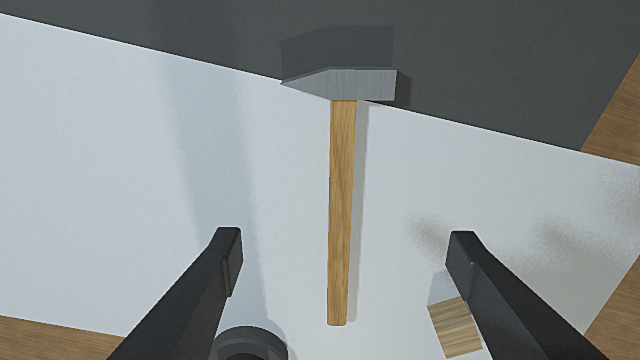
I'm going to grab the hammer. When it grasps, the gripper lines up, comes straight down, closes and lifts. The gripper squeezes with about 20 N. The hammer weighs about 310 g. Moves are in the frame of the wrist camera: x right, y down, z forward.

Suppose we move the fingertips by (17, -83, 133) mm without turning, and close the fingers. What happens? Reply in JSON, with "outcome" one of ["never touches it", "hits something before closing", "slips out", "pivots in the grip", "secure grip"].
{"outcome": "secure grip"}
